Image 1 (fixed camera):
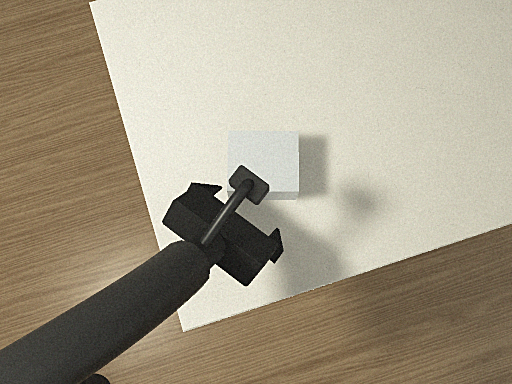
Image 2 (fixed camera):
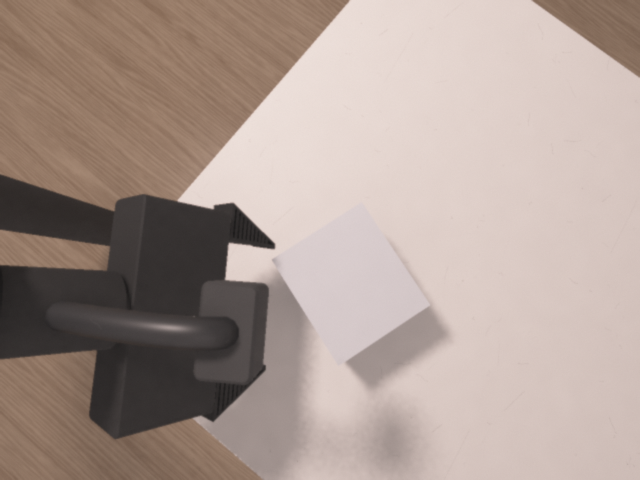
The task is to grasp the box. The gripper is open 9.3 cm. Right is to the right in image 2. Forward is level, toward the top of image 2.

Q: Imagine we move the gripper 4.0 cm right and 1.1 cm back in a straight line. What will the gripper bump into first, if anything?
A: The box
